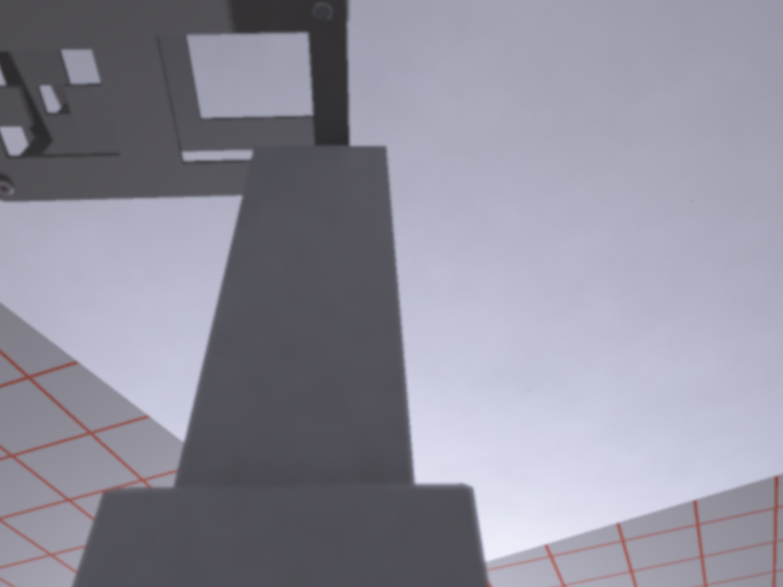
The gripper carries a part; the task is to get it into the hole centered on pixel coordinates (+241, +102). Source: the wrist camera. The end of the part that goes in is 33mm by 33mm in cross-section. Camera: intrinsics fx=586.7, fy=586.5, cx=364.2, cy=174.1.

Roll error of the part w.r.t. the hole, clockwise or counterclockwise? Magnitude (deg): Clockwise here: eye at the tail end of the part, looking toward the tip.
Clockwise, 1°
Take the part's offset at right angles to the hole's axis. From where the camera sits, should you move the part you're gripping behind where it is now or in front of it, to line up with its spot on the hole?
In front
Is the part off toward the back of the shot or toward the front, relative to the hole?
Toward the back
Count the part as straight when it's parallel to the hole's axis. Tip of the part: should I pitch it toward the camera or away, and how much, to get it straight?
Away, 4°
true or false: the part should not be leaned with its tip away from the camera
false
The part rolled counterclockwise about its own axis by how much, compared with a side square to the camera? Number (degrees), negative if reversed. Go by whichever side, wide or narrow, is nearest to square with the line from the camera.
5
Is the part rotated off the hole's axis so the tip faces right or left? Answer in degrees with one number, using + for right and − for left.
1
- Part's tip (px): (322, 197)
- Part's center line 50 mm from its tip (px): (312, 356)
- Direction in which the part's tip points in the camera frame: [-0.02, -0.60, 0.80]
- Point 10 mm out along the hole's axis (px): (235, 121)
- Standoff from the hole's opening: 2.8 mm
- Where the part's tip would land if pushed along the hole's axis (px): (322, 191)
